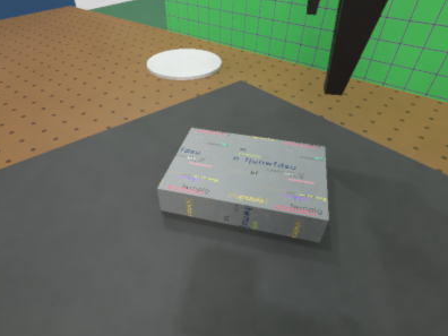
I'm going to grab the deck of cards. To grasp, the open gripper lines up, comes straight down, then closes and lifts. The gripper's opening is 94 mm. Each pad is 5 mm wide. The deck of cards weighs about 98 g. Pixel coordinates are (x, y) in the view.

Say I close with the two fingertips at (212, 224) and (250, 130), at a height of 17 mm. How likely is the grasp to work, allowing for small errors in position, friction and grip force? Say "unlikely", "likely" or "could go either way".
could go either way
